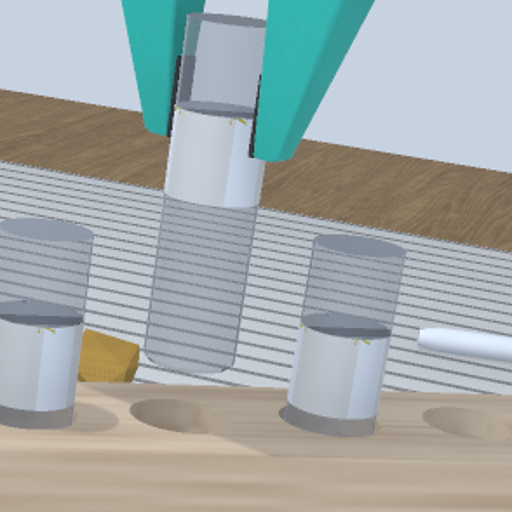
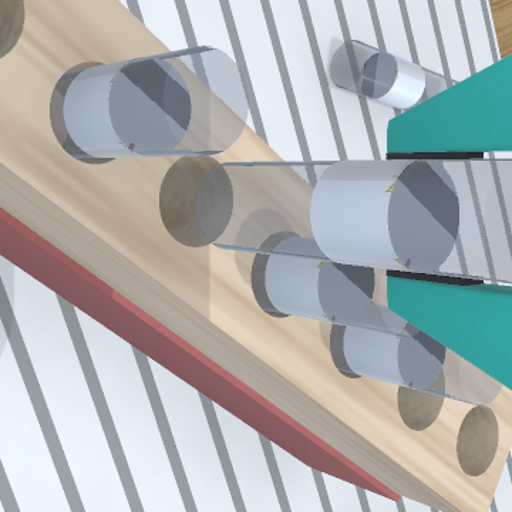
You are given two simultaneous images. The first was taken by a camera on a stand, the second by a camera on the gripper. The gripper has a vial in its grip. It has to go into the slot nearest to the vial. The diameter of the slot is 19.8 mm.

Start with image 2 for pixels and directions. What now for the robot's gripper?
It's lined up and straight, so push it straight in.
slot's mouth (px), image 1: (181, 415)
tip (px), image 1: (188, 360)
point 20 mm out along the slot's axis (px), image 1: (195, 314)
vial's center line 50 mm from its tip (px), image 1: (225, 94)
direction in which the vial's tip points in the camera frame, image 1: [-0.10, 0.93, 0.35]
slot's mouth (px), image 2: (197, 200)
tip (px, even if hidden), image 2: (226, 205)
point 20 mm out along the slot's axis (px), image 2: (261, 203)
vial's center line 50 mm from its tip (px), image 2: (440, 216)
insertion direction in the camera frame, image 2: [-0.58, 0.00, 0.81]
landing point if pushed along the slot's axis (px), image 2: (194, 203)
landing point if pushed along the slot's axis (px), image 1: (180, 413)

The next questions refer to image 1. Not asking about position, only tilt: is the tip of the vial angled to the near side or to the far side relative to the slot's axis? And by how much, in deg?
0.0°

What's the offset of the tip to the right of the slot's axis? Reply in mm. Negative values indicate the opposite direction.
0
